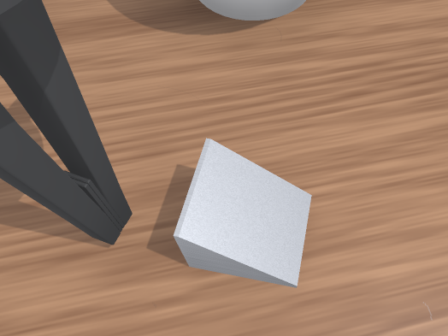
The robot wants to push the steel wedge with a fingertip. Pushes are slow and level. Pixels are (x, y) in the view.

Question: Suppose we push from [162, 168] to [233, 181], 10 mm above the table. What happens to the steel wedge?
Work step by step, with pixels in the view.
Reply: In the view, it goes mostly right.
The center of mass is at [237, 216].
The push's line passes above the center of mass.
Pushing right, above the center of mass, turns it clockwise.
Answer: It slides, and turns clockwise by about 25° (seen from above).
